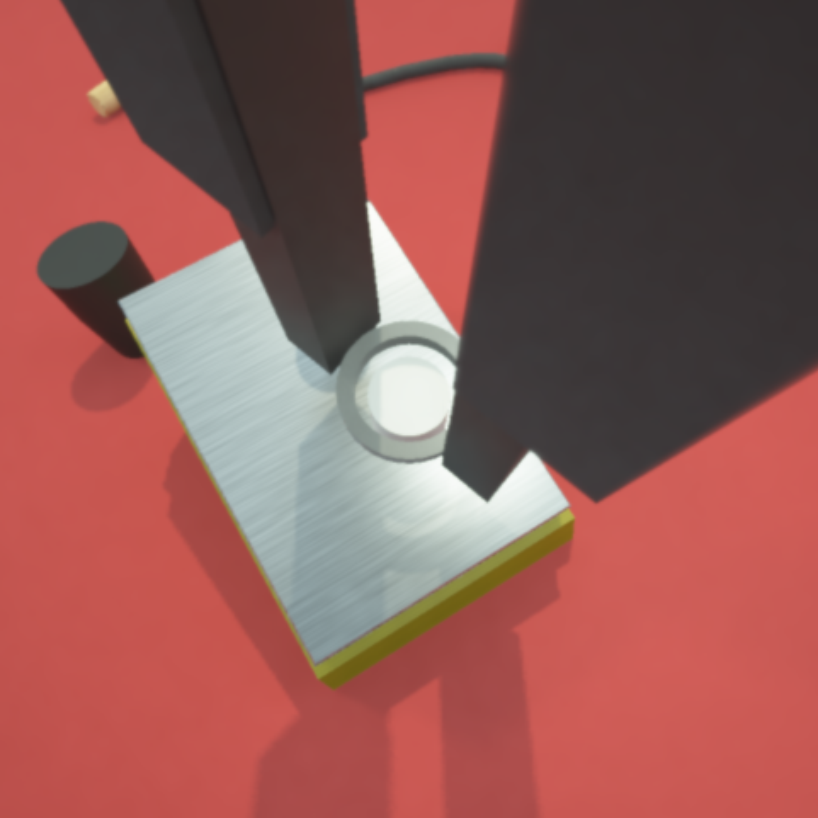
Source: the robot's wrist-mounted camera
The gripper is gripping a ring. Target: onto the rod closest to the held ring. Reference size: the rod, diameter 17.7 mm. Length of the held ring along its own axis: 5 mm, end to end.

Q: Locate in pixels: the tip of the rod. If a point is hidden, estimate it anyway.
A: (409, 395)
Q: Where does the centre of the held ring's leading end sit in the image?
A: (409, 395)
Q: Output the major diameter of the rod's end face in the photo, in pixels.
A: 83 px
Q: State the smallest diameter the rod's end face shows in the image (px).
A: 78 px
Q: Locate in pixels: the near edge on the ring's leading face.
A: (411, 464)
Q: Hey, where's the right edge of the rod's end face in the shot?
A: (450, 394)
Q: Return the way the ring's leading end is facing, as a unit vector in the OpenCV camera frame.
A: [-0.03, 0.26, 0.97]
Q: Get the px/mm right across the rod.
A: 4.7
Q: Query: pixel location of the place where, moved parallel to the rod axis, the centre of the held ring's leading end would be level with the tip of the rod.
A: (409, 395)
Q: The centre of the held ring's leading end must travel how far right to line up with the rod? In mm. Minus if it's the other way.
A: -0.1
